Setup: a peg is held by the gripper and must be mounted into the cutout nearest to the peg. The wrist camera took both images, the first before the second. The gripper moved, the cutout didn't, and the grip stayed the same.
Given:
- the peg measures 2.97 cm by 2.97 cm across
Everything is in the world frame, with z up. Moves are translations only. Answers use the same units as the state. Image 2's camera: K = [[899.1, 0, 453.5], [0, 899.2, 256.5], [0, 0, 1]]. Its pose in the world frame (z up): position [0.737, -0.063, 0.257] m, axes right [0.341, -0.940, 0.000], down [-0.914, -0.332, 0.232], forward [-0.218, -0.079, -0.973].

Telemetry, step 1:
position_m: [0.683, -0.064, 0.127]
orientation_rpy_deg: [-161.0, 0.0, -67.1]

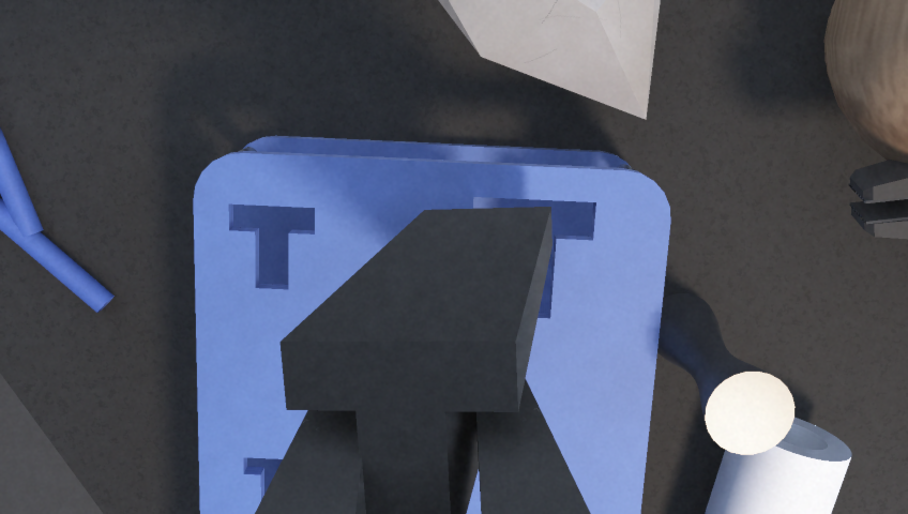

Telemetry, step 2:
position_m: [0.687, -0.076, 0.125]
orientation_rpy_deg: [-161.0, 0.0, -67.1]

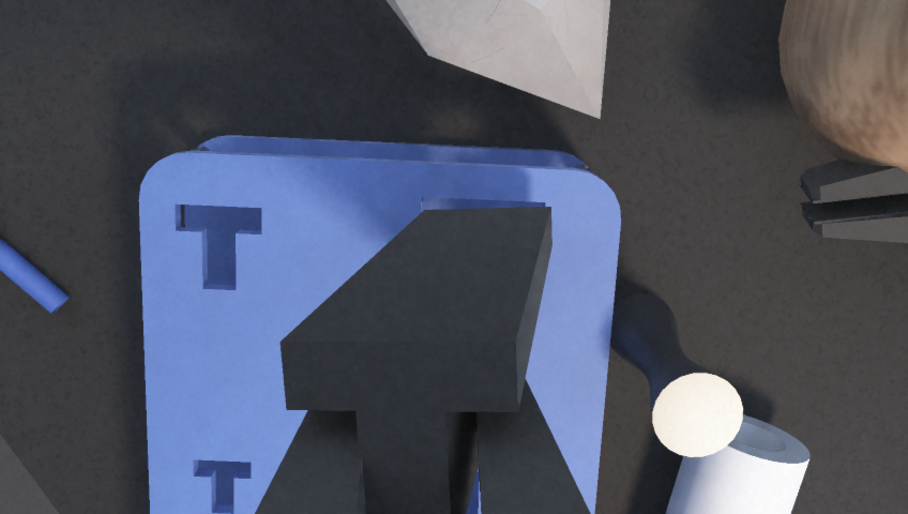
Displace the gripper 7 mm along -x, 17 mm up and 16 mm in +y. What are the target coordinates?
[0.680, -0.060, 0.142]

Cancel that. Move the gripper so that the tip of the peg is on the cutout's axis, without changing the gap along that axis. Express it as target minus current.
[0.000, 0.002, 0.000]

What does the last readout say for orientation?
[-161.0, 0.0, -67.1]
